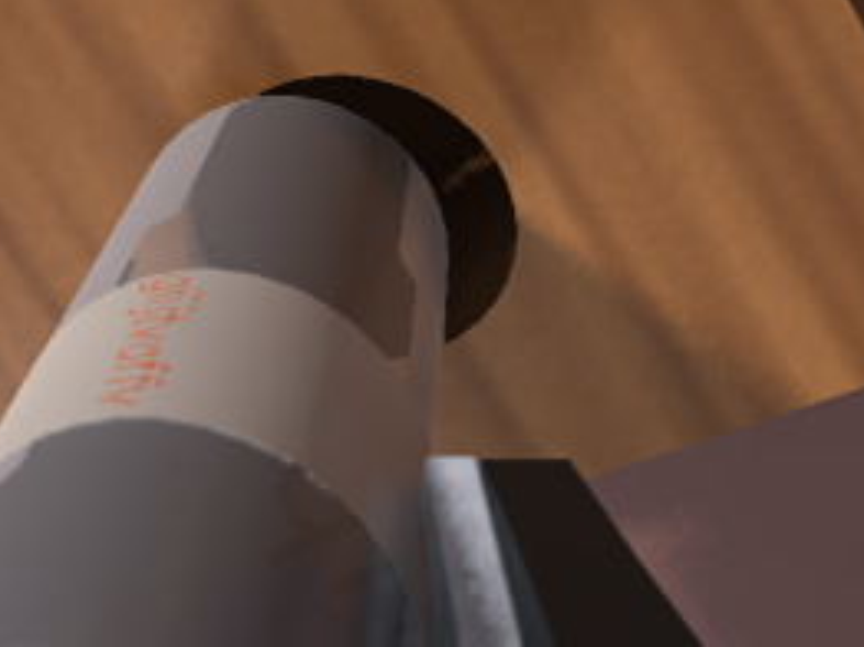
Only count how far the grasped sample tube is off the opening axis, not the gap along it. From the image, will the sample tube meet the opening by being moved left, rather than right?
No
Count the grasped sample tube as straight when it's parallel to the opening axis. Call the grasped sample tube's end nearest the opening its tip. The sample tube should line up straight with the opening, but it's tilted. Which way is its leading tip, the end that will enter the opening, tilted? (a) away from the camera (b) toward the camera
a
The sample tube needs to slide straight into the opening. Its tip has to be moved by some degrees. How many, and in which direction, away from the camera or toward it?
11 degrees, toward the camera.
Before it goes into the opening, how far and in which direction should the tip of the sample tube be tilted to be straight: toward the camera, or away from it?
11° toward the camera
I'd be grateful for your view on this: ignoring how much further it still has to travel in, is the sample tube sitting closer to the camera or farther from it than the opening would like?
farther
